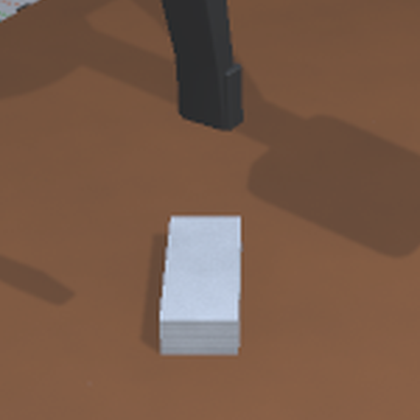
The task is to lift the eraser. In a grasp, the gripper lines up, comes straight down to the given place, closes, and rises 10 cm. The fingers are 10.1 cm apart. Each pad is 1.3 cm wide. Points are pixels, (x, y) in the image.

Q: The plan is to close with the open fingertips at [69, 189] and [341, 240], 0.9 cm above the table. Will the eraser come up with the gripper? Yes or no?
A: No
